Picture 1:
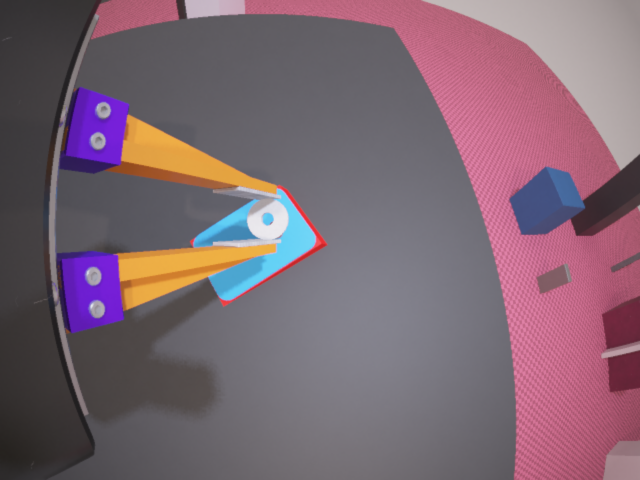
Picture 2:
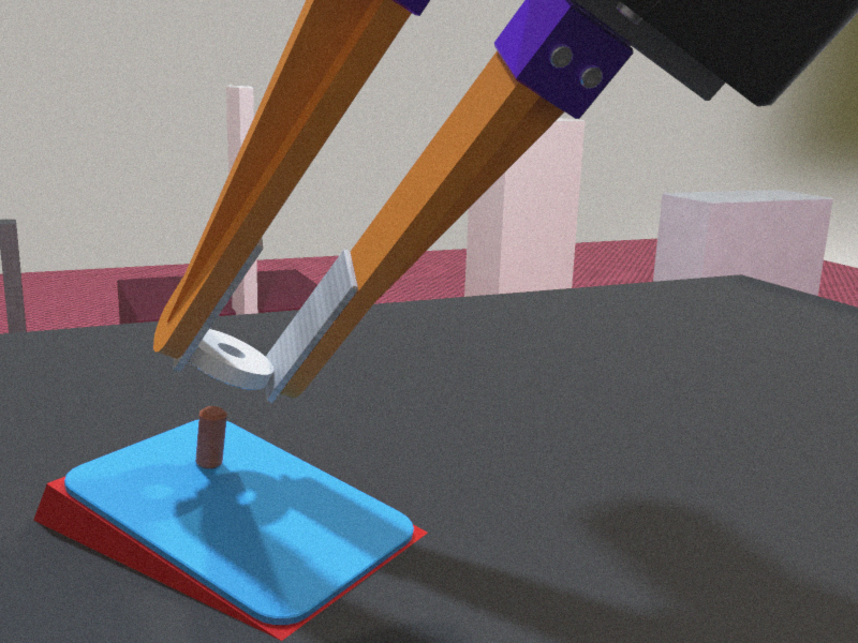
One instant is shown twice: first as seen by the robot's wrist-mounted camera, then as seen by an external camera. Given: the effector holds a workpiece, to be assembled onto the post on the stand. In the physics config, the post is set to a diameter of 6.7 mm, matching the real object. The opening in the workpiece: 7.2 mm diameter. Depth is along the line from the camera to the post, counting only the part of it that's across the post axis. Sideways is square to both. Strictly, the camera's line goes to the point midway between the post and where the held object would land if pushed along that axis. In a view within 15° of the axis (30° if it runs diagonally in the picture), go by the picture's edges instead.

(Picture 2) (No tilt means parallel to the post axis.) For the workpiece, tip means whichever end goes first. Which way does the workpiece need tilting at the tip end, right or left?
Right
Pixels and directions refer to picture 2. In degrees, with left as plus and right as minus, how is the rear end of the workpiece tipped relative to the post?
-20°
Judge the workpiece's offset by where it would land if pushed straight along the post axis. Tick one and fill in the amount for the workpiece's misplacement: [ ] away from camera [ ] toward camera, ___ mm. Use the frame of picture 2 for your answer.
Toward camera, 0.9 mm
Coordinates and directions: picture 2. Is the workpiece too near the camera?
Yes
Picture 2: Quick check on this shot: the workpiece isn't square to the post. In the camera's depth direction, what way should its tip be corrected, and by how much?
Away from the camera, 5°
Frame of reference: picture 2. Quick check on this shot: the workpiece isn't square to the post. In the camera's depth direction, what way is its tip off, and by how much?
Toward the camera, 5°
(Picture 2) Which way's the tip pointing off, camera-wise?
Toward the camera.
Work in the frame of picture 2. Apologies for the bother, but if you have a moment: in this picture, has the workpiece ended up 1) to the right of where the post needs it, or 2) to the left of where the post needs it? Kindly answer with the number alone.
1
